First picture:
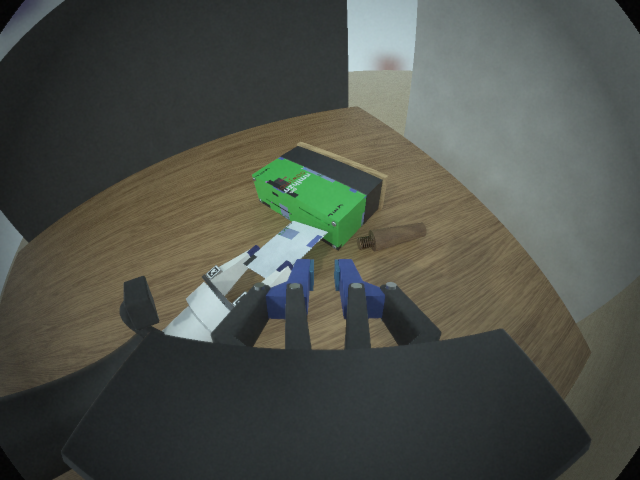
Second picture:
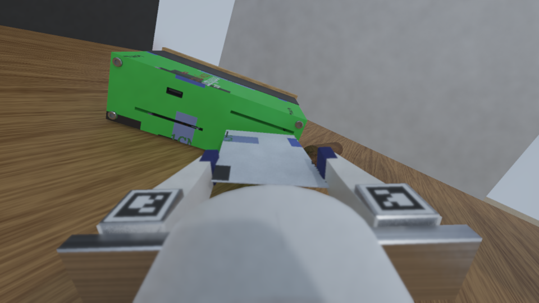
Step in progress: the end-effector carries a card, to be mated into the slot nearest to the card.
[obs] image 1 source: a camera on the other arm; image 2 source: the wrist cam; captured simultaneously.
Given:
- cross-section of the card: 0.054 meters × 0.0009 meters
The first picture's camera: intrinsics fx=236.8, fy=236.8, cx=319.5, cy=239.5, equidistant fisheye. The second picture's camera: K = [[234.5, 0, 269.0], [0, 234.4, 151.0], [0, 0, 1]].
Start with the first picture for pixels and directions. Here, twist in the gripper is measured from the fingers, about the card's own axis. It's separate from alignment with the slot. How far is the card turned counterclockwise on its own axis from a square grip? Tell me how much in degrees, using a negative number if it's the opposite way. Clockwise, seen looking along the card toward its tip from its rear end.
-8
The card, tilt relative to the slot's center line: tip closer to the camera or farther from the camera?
Farther
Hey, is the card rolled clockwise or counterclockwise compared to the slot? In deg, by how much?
13 degrees counterclockwise
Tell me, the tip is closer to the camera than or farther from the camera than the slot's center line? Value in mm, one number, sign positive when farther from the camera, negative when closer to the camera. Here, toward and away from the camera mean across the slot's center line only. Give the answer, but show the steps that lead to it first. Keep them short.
The first picture: tip at (309, 226), slot at (315, 217)
The second picture: tip at (260, 133), slot at (262, 122)
Let g be the gap along the axis, d the offset away from the first picture's camera, and s the offset downward in the first picture
s ≈ 3.4 mm
In the first picture it looks 12.4 mm out along the axis: 0.87 g + 0.49 d = 12.4
In the second picture it looks -1.3 mm across the axis (right is positive): -0.77 d + 0.63 s = -1.3
Solving: g = 11.7 mm, d = 4.5 mm
So: 4.5
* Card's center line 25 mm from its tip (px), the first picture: (295, 238)
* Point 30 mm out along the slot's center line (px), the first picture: (298, 232)
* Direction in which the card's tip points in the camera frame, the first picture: [0.60, -0.59, 0.54]
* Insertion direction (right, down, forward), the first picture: [0.65, -0.62, 0.45]
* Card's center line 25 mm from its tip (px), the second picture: (262, 142)
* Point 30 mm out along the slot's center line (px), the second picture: (262, 134)
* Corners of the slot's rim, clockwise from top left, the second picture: (230, 110), (294, 131), (293, 134), (229, 112)
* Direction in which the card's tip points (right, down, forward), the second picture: [-0.10, -0.34, 0.93]
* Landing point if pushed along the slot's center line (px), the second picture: (261, 128)
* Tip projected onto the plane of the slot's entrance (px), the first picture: (316, 220)
